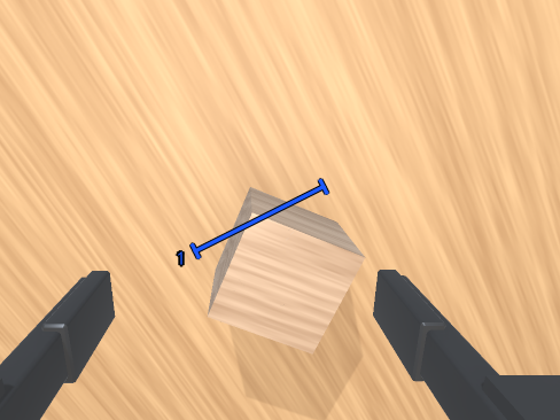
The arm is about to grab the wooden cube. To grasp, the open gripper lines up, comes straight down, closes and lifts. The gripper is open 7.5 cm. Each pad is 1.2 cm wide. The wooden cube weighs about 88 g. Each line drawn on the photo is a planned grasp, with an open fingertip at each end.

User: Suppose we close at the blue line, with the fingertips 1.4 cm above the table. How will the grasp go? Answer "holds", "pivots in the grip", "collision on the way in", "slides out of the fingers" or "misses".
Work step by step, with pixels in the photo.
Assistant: Open fingertips: (195, 251) and (323, 186)
Way in: clear.
The fingers overlap it by 3.9 cm from their tips.
They meet a corner or a slope.
That's too steep for friction to hold.
Answer: slides out of the fingers
